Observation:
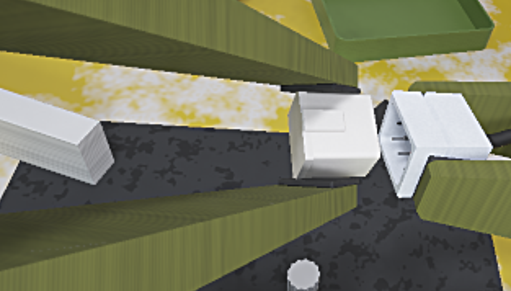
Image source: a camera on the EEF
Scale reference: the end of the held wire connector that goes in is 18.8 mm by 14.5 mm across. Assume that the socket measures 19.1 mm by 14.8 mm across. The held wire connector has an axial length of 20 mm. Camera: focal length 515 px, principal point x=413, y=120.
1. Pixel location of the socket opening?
x=394, y=143

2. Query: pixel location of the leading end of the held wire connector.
x=367, y=135

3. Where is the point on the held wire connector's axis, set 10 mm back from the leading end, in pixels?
x=332, y=135

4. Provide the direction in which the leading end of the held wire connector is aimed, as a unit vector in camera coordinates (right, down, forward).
[0.91, 0.02, 0.42]

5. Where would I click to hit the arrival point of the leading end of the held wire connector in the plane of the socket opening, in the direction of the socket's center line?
x=391, y=136

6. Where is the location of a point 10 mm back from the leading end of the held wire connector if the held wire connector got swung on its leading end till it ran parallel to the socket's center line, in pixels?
x=332, y=135

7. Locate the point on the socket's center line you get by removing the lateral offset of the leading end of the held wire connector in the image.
x=370, y=143

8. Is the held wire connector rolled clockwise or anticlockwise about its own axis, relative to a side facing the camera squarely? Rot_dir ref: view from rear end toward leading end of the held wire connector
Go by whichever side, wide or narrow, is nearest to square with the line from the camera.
Anticlockwise

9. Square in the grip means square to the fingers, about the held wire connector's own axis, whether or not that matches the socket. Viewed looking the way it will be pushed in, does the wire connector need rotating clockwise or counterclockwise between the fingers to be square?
clockwise

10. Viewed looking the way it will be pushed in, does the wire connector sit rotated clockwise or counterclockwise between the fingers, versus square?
counterclockwise

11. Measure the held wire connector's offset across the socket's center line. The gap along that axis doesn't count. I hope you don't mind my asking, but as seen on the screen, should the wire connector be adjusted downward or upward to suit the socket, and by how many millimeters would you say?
Downward, 1.9 mm

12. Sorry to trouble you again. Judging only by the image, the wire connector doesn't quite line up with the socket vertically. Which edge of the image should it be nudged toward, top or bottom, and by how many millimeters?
Bottom, 1.9 mm

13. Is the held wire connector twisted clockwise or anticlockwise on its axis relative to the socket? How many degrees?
21 degrees clockwise

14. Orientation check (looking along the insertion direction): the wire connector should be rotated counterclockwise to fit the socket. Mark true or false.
True

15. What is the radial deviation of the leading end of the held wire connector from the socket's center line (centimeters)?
0.28
